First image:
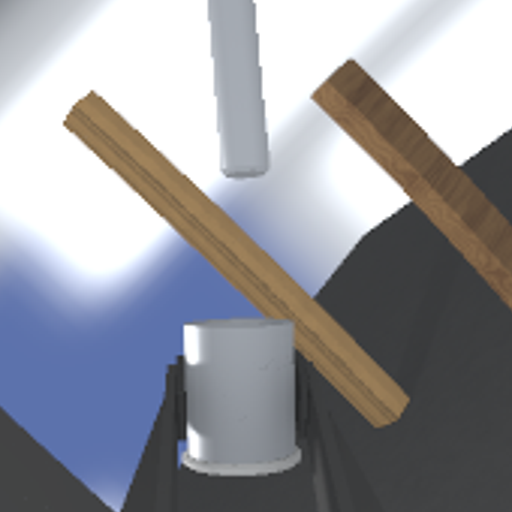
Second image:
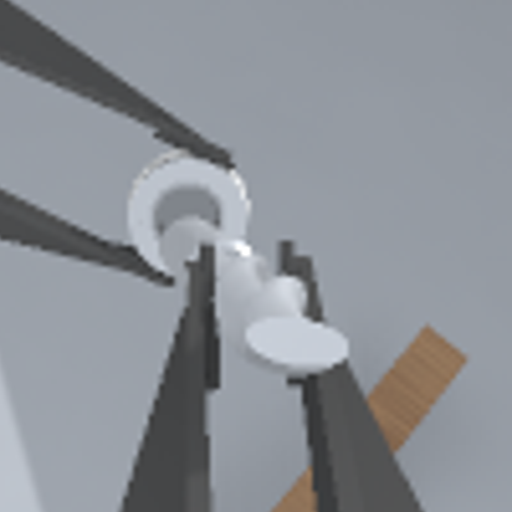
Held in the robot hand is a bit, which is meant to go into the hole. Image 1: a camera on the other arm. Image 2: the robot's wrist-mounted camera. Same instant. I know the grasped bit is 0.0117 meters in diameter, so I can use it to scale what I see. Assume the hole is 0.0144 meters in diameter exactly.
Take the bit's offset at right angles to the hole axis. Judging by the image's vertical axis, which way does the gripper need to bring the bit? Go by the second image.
Up
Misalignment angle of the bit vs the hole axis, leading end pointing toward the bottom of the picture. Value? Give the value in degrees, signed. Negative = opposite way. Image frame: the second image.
0.3
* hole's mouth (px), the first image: (238, 322)
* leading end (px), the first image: (245, 174)
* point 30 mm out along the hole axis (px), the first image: (235, 194)
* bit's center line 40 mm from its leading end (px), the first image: (232, 17)
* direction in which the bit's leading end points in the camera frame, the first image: [0.07, 0.99, 0.11]
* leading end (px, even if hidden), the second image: (188, 247)
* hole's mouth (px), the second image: (187, 218)
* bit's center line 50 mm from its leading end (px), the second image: (220, 274)
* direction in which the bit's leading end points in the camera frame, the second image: [-0.11, -0.17, 0.98]
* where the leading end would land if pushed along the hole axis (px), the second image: (188, 232)
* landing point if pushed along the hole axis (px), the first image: (249, 321)
